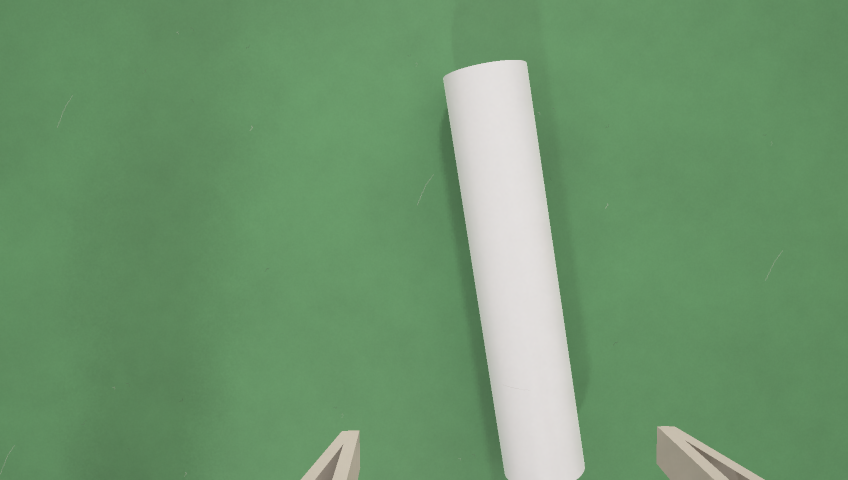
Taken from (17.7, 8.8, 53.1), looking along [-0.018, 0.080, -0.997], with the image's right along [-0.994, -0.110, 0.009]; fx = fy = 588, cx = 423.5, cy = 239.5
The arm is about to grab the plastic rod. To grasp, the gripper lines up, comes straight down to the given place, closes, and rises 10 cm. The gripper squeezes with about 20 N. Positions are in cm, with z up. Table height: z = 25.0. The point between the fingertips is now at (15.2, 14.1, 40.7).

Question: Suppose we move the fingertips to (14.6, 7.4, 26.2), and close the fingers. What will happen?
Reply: It's held firmly, and lifts cleanly.

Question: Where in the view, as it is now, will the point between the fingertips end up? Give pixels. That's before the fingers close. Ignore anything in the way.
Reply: (490, 170)

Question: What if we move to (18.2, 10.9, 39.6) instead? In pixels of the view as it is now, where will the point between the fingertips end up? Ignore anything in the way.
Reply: (388, 282)

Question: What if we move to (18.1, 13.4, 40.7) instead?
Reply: (375, 403)

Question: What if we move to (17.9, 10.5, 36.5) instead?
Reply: (404, 252)

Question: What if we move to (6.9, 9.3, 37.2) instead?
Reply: (810, 254)

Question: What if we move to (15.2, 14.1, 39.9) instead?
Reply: (503, 431)
